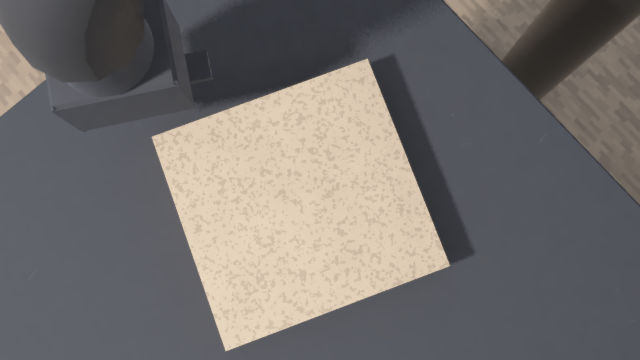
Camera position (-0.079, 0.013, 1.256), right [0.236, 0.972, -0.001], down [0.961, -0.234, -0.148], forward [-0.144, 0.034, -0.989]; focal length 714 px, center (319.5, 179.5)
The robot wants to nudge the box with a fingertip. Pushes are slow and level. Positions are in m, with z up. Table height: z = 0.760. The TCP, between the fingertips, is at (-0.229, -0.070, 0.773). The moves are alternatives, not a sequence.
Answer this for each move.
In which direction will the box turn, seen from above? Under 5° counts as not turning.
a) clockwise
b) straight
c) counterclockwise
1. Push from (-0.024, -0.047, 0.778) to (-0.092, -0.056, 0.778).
a
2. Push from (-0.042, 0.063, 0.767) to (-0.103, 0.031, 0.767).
b
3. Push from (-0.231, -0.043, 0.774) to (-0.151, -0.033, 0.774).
c
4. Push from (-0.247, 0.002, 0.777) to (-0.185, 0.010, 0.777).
b
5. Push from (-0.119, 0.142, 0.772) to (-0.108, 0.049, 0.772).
a
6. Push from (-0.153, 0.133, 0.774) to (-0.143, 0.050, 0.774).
b
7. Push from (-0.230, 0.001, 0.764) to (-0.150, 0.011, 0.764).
b
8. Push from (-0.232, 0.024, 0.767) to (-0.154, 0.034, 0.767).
a
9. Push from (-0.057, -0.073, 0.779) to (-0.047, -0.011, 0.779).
c
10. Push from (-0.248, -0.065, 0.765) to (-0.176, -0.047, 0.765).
c
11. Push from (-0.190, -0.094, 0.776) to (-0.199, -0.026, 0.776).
a
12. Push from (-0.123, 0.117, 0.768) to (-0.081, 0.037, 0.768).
a
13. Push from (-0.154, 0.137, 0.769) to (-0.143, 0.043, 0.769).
b
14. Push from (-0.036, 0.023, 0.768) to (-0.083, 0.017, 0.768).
b
